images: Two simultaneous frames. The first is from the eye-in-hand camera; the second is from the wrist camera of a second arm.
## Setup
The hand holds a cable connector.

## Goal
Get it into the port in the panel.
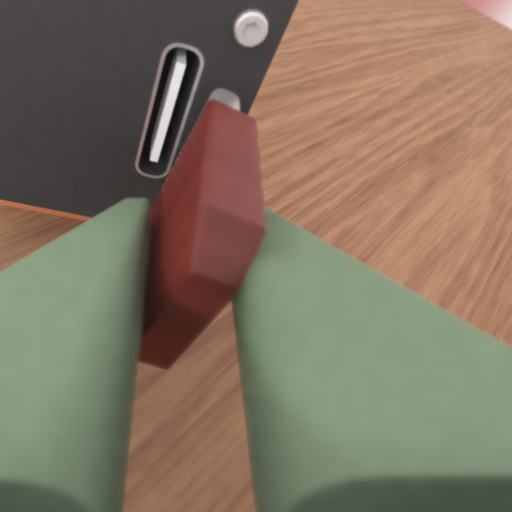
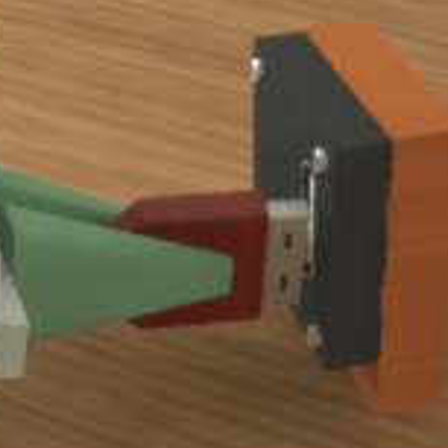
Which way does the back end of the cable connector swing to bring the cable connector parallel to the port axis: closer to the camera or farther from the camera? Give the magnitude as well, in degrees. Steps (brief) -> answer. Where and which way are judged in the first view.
If it were straight, the cable connector would be seen about 36° from end-on
It's seen about 32° from end-on
Its back end leans 36 - 32 = 4° closer to the camera, so its tip points farther from the camera
Answer: 4° farther
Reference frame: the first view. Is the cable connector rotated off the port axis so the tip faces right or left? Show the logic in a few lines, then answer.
Tip at (196, 151)
30 mm back along its center line: (184, 269)
If it were straight, that would be at (200, 278)
The difference has a component of 17.1 px left
At about 7.13 px/mm, that's 17.1 / 7.13 = 2.4 mm
Its back end leans asin(2.4 / 30) = 5° that way, so its tip points right
Answer: Right
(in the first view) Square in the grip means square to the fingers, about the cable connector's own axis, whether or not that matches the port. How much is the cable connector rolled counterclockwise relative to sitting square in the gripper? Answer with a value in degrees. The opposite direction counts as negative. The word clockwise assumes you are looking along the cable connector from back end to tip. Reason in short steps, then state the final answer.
Across its tip, its midline runs from (183, 145) to (209, 156)
Square in the fingers, that would run from (182, 150) to (210, 151)
So it's rolled about 25° clockwise
Answer: -25
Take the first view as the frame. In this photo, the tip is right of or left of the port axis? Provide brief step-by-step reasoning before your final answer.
Tip at (196, 151), port at (166, 119)
Gap along the axis ≈ 3.2 mm
Pushed straight in, it lands at (196, 141)
Its miss has a component of 30.5 px right
Scale that way ≈ 5.28 px/mm
Offset = 30.5 / 5.28 = 5.8 mm
Answer: Right
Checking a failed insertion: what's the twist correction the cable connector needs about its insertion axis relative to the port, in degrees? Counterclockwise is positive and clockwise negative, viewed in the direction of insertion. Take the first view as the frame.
8°
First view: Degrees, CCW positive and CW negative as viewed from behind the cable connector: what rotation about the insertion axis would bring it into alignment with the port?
8°
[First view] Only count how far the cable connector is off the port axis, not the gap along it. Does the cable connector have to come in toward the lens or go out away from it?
in
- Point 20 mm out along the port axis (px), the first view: (162, 191)
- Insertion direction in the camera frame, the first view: [-0.01, -0.76, 0.65]
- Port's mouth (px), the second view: (307, 221)
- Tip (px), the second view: (302, 252)
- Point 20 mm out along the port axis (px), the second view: (215, 235)
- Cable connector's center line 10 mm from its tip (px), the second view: (255, 256)
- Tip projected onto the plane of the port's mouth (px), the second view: (317, 249)
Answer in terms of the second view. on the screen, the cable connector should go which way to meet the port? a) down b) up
b
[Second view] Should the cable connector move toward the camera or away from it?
away
